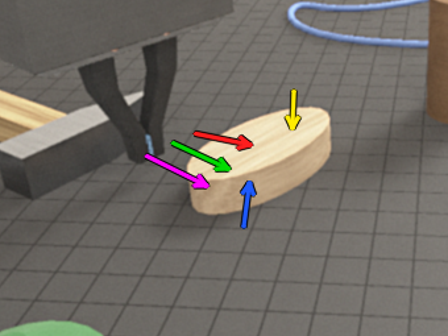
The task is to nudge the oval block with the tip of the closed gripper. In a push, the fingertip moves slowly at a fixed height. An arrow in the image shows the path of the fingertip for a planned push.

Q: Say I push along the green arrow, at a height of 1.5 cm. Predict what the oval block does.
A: It slides, and turns counterclockwise by about 25° (seen from above).
